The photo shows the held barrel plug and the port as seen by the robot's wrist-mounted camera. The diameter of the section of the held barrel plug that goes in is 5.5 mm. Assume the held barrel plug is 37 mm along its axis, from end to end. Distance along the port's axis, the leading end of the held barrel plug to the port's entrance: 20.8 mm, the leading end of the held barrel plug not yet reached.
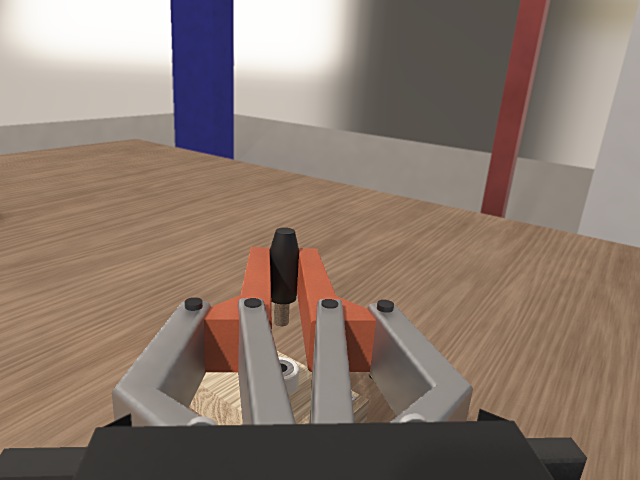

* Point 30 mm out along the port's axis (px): [282, 298]
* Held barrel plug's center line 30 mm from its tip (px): [284, 248]
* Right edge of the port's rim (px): [287, 368]
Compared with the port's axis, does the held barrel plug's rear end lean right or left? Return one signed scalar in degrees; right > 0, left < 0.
0
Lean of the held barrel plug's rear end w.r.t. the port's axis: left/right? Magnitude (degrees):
0 deg
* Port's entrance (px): [279, 367]
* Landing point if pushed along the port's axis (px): [279, 372]
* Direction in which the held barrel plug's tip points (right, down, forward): [-0.06, 0.93, 0.35]
